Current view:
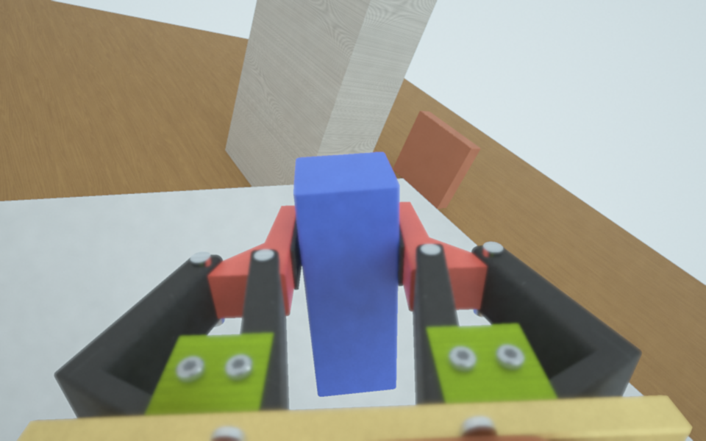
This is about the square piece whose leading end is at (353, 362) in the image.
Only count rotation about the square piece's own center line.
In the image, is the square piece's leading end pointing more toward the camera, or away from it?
Away
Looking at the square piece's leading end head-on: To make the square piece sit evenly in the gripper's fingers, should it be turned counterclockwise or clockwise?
Counterclockwise
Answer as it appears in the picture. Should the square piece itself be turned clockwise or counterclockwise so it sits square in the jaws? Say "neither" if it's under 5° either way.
neither
